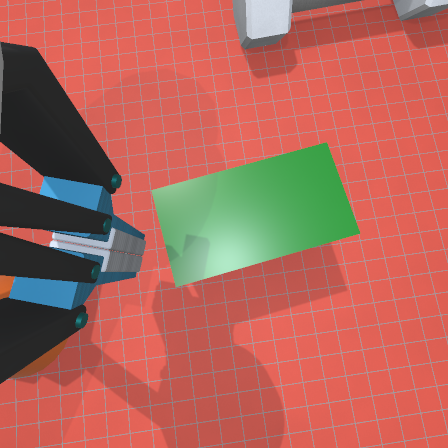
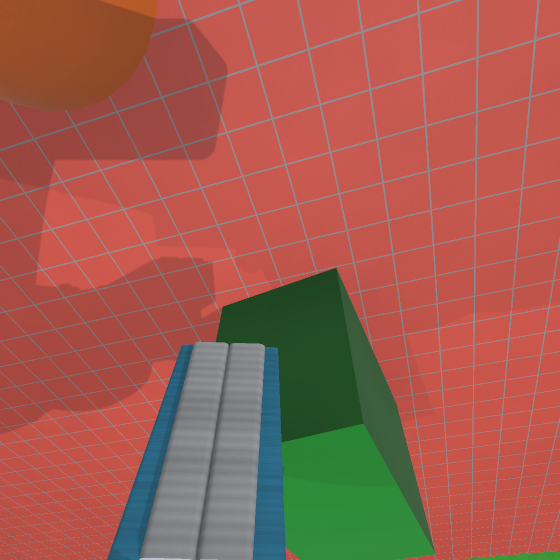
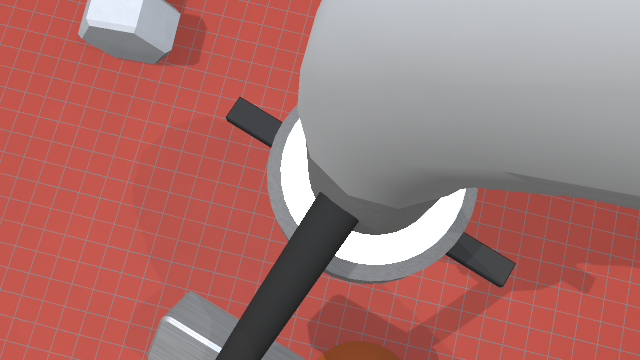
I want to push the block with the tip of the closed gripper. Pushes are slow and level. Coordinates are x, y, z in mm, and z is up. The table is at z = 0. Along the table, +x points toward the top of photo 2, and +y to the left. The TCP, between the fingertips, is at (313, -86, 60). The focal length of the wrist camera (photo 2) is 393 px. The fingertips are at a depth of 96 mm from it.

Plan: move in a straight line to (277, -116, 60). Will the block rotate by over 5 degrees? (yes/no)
yes

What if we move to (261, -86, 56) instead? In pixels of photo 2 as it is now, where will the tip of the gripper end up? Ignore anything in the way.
(244, 464)

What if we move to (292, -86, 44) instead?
(242, 373)

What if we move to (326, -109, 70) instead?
(332, 369)

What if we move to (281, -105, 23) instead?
(299, 349)

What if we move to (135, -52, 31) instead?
(200, 531)

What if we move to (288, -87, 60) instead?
(239, 428)

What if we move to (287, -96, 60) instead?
(273, 431)

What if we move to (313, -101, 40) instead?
(291, 317)
